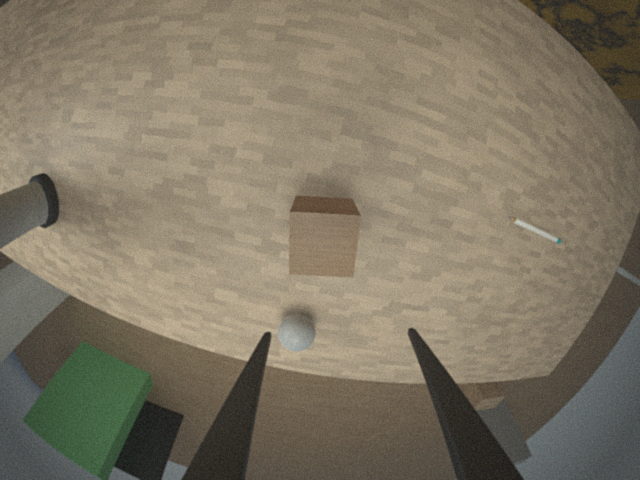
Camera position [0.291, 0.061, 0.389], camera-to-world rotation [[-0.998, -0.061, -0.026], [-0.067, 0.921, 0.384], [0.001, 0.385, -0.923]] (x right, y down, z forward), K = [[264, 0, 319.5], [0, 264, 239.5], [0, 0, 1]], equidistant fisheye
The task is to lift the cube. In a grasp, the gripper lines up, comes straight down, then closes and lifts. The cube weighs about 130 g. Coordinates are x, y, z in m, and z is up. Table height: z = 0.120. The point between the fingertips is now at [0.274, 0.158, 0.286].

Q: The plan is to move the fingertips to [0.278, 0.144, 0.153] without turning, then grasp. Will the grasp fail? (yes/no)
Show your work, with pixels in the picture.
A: Open fingertips: [288, 225] and [366, 224]
Their height above the table: 0.033 m
Way in: clear.
The fingers overlap it by 0.026 m from their tips.
Width at the pads: 0.060 m
Once gripped, the pads press on it about 5° from head-on.
Weight: about 130 g
Center of mass: [322, 233], 0.011 m horizontally from the middle of where it's gripped
The pads can hold that.
Answer: no
